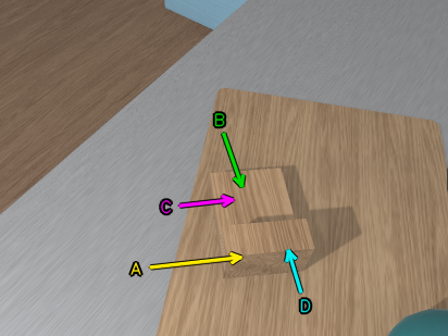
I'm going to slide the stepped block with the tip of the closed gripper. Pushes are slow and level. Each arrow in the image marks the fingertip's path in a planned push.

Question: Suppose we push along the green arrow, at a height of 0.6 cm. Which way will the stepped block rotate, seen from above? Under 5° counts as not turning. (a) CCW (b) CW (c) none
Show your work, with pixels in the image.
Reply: The push goes from (223, 134) to (241, 185).
In the image, it goes mostly down.
The center of mass is at (257, 227). Projected to the push's height, it's at (256, 231).
The push's line passes through the center of mass.
Pushing down, through the center of mass, slides it with almost no turn.
Answer: c
